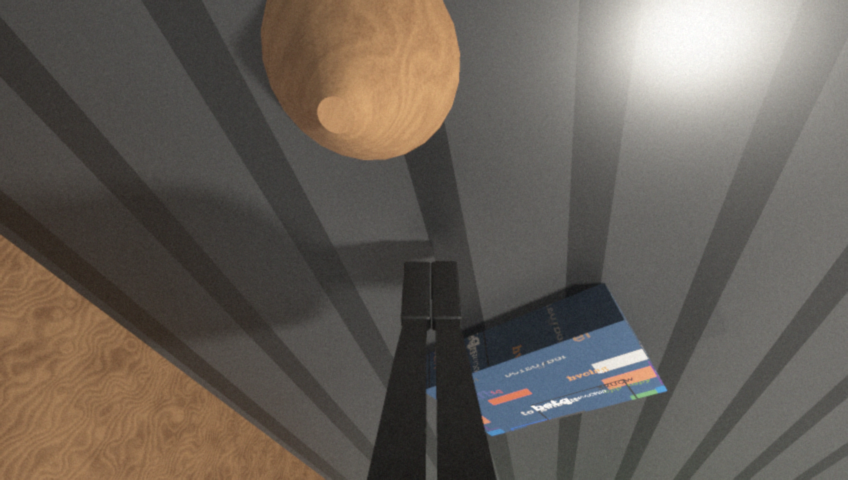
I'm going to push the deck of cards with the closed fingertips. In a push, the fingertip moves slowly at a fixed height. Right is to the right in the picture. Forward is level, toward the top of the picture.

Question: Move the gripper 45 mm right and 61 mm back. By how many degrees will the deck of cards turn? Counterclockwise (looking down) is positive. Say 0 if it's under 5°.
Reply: 0

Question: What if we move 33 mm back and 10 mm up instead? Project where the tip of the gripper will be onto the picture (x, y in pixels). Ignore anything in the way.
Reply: (429, 341)

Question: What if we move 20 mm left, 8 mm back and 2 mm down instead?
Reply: (380, 279)
